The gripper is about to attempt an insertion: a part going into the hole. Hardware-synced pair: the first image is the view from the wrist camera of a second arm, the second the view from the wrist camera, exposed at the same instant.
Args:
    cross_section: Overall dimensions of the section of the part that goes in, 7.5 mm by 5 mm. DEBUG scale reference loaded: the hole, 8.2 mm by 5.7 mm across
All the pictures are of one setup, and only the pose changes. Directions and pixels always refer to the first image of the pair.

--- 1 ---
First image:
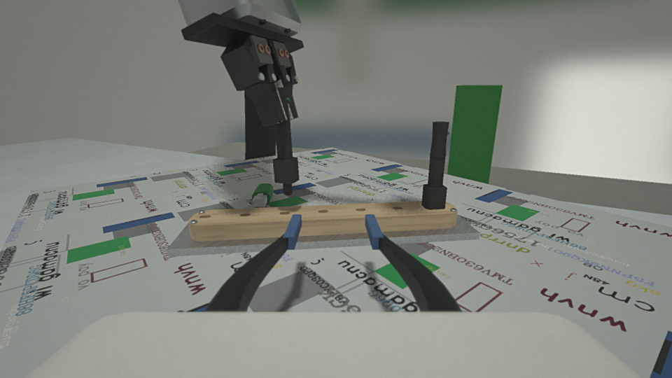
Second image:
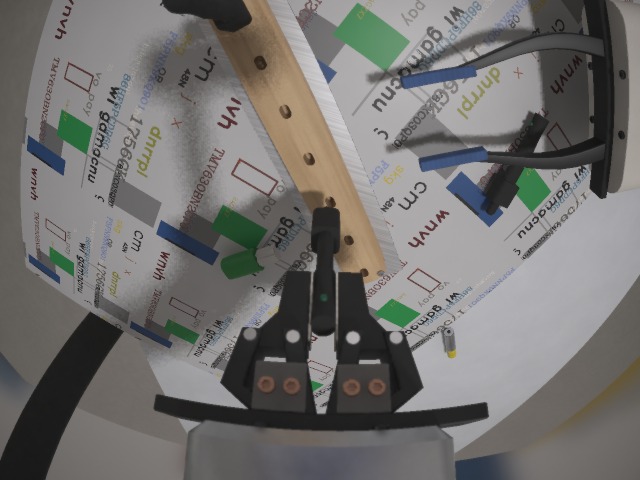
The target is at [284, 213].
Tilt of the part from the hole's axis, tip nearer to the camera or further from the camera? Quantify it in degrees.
1.3 degrees nearer
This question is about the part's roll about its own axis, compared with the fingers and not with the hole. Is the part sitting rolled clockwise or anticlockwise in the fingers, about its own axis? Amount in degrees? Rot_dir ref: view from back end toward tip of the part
0.0 degrees
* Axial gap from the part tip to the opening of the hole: 14.8 mm

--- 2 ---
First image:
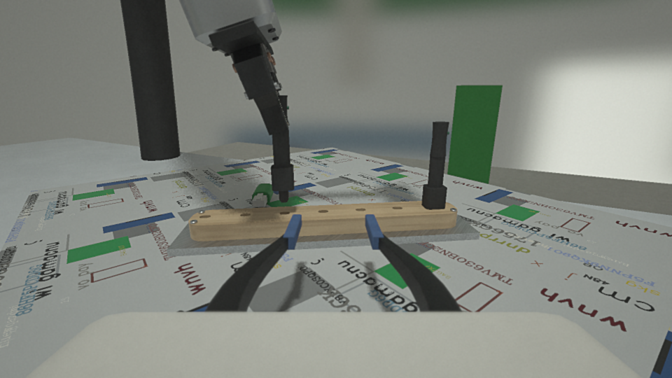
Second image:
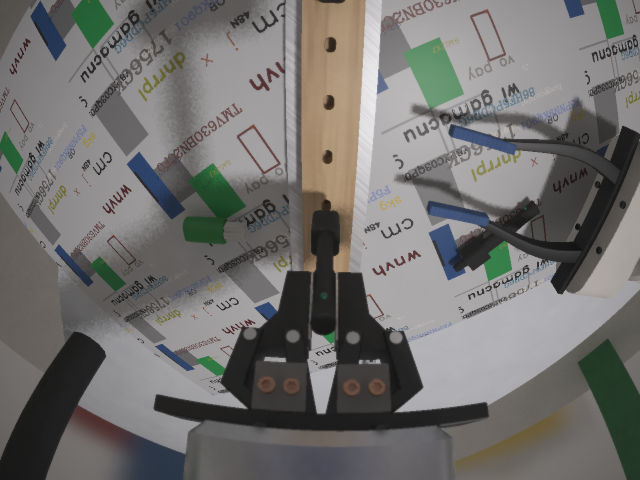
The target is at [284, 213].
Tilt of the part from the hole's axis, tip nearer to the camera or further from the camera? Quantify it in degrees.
0.0 degrees
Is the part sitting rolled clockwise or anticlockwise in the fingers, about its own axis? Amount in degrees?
0.0 degrees
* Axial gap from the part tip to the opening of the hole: 9.4 mm

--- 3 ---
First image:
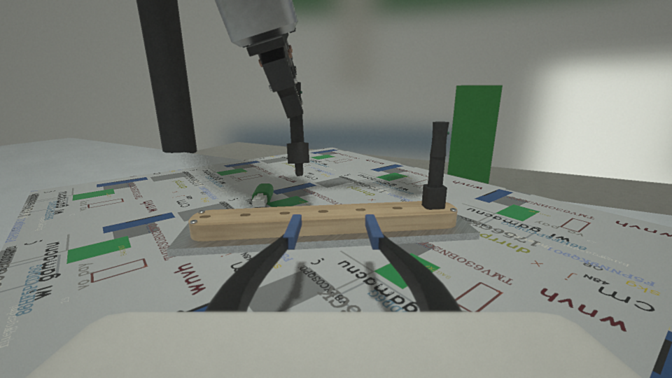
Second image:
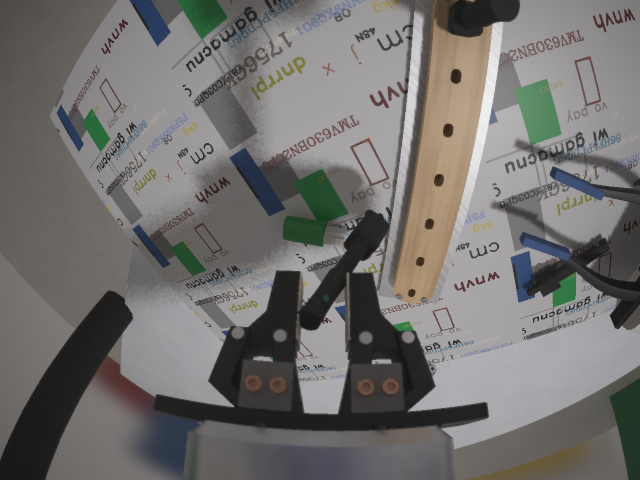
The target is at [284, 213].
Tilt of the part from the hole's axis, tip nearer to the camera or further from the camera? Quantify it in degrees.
14.9 degrees nearer
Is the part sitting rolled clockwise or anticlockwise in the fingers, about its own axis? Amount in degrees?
28.1 degrees clockwise
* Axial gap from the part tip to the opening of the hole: 20.8 mm

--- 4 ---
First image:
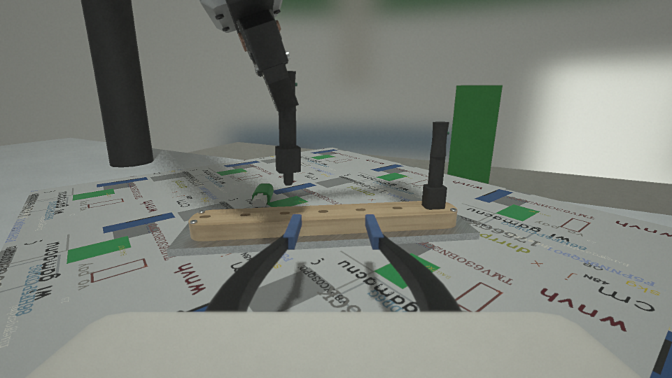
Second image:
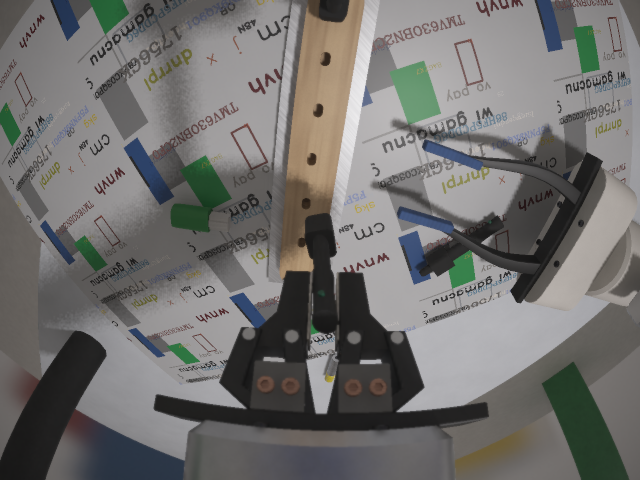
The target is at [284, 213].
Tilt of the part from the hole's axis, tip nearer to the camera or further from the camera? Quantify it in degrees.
1.5 degrees further
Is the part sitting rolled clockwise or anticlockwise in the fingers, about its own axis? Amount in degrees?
11.4 degrees anticlockwise
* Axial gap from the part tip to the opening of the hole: 25.4 mm
